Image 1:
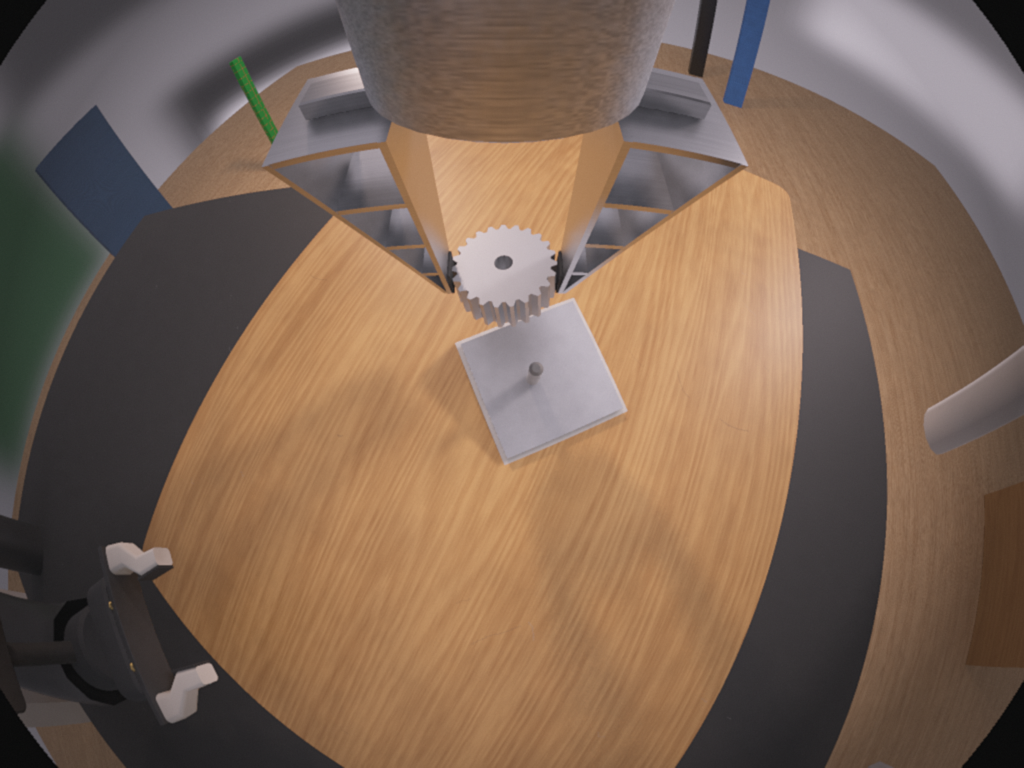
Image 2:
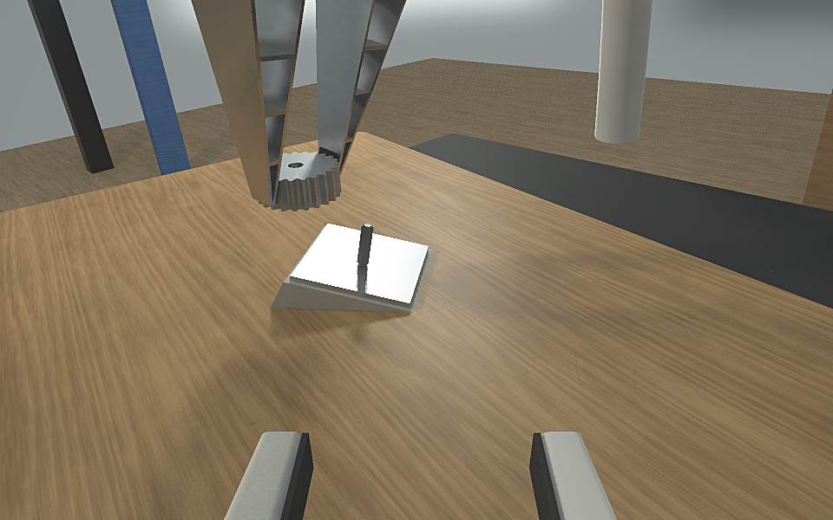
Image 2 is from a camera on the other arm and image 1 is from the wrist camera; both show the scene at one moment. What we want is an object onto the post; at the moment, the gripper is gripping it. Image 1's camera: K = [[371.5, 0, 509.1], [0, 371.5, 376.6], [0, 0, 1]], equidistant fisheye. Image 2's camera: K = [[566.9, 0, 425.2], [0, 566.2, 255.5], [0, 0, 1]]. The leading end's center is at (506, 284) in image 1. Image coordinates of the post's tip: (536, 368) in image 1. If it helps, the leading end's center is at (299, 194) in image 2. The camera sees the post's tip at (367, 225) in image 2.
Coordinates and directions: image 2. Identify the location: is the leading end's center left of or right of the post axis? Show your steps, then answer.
Leading end at (299, 194), post at (367, 225)
Gap along the axis ≈ 8.5 mm
Pushed straight on, it lands at (298, 208)
Its miss has a component of 70.6 px left
Scale that way ≈ 1.8 px/mm
Offset = 70.6 / 1.8 = 39.2 mm
Answer: Left
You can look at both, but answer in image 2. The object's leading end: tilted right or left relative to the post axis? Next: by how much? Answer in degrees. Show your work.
Leading end at (299, 194)
10 mm back along its center line: (297, 177)
If it were straight, that would be at (300, 177)
The difference has a component of 3.3 px left
At about 1.86 px/mm, that's 3.3 / 1.86 = 1.8 mm
Its rear end leans asin(1.8 / 10) = 10° that way, so its leading end points right
Answer: 10° right
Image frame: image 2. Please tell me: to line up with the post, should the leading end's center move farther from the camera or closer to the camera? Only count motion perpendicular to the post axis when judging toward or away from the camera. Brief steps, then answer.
Image 2: leading end at (299, 194), post at (367, 225)
Image 1: leading end at (506, 284), post at (536, 368)
Let g be the gap along the axis, d the offset away from image 2's camera, and s the offset to the right in image 2
s ≈ -39.2 mm
In image 2 it looks 11.8 mm out along the axis: 0.89 g + 0.45 d + 0.03 s = 11.8
In image 1 it looks 32.8 mm out along the axis: 0.25 g + 0.81 d - 0.54 s = 32.8
Solving: g = 8.7 mm, d = 11.7 mm
Answer: Closer
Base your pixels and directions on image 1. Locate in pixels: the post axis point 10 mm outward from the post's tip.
(538, 362)
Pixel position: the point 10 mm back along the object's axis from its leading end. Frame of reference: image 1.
(504, 272)
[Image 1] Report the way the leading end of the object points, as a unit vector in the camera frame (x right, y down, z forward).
[0.07, 0.36, 0.93]
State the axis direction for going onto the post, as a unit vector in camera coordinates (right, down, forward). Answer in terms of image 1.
[-0.01, 0.21, 0.98]
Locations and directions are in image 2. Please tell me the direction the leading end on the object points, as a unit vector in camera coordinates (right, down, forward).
[0.01, 0.87, 0.49]
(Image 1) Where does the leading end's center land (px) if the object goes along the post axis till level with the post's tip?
(506, 292)
